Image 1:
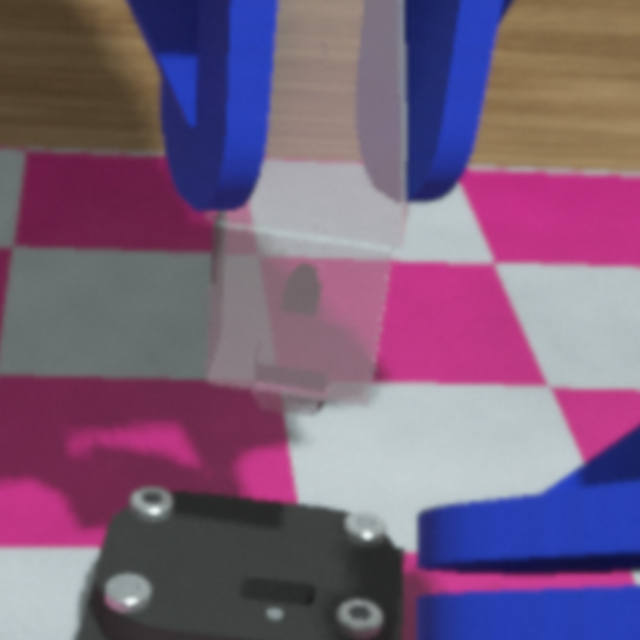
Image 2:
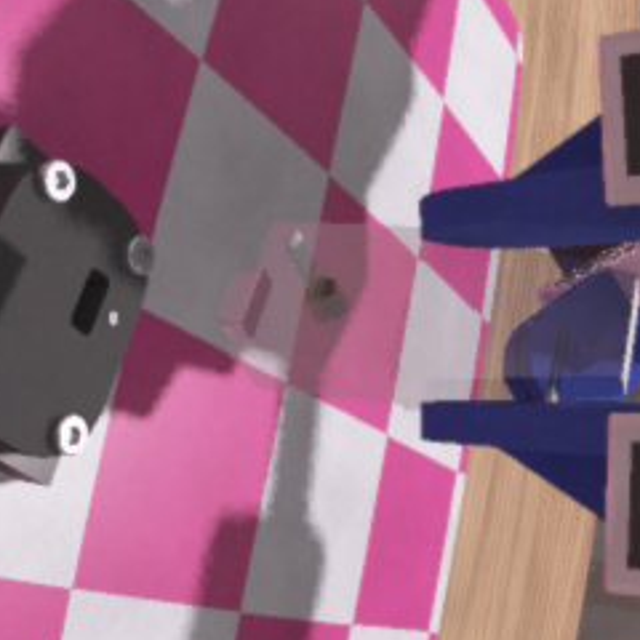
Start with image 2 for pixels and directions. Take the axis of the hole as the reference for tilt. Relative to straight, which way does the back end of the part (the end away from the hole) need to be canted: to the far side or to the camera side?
Camera side

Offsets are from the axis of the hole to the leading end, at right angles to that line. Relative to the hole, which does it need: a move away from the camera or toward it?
away

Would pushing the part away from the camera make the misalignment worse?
No

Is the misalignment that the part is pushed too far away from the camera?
No

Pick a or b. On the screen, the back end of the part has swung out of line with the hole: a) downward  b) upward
a

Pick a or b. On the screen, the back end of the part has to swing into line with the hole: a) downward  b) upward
b

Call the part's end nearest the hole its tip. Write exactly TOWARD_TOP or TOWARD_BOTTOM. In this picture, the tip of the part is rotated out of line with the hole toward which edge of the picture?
TOWARD_TOP

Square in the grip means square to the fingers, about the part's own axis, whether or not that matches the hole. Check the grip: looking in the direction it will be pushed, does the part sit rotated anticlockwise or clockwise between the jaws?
It sits rotated clockwise between the jaws.

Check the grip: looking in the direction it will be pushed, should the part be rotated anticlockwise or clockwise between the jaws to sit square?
It should be rotated anticlockwise between the jaws.

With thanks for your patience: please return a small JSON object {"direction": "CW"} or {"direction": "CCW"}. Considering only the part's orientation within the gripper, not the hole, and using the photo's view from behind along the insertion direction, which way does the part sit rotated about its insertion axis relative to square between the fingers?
{"direction": "CW"}
